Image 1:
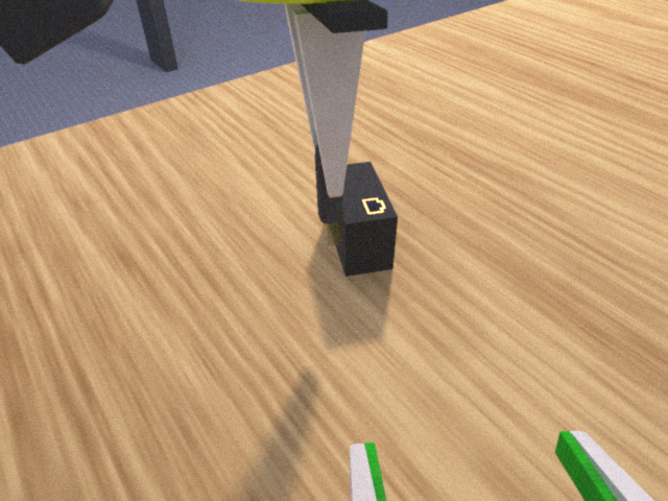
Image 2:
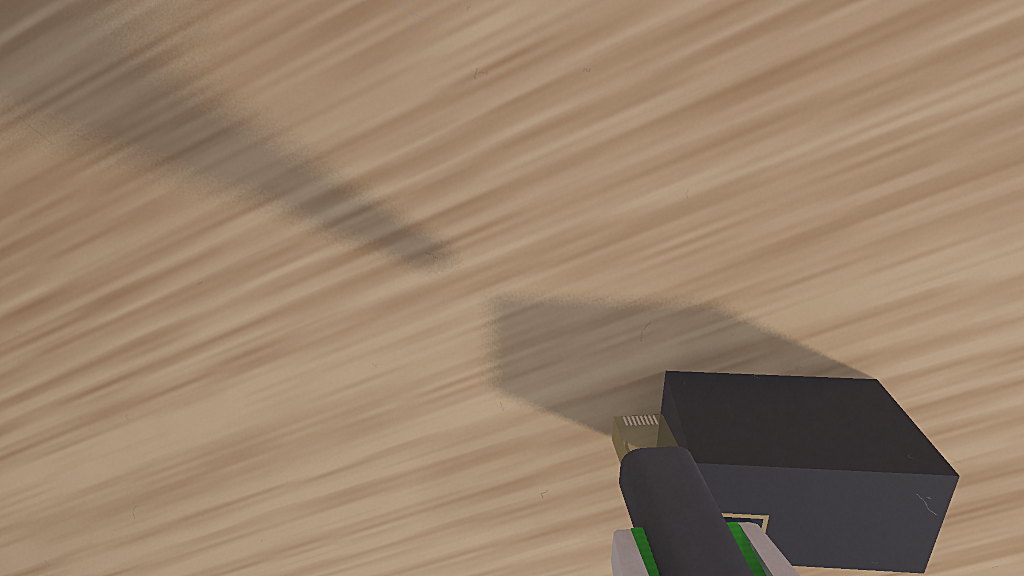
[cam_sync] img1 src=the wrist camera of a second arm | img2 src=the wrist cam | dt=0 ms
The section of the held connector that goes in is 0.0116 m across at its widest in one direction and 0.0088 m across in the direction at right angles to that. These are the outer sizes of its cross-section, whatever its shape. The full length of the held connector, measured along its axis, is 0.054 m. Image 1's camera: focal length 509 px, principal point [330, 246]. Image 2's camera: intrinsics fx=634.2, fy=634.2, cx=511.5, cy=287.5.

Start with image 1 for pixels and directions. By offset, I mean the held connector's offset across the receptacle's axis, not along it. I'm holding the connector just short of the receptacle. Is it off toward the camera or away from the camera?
It's off toward the camera.
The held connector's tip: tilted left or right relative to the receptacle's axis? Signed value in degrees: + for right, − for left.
1.7
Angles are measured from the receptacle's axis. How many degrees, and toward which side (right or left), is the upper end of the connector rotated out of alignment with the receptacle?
1.7° to the left
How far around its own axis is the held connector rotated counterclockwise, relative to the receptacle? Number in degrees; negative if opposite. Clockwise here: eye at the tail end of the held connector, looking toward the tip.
0.2
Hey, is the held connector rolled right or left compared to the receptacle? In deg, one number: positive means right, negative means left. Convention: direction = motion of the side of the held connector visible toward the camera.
0.2
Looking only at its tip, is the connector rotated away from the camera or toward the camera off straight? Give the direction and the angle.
Toward the camera, 8.2°
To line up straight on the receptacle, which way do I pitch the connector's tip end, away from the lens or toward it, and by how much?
Away from the lens, 8.2°
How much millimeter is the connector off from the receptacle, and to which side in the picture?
23.6 mm to the left
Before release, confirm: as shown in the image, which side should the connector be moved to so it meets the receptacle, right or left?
Right
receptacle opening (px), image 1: [372, 205]
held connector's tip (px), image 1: [331, 240]
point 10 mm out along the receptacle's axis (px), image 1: [373, 192]
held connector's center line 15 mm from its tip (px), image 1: [330, 216]
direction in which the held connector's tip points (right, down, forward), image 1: [0.04, 0.84, 0.55]
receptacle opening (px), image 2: [736, 528]
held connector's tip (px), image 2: [636, 426]
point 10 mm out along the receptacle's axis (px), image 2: [747, 559]
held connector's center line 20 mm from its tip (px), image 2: [661, 485]
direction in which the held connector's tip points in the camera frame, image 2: [-0.08, -0.41, 0.91]
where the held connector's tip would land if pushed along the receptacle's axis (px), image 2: [635, 421]
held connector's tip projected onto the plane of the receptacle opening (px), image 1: [331, 243]
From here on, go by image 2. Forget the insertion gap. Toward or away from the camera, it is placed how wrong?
Too much toward the camera
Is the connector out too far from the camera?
No
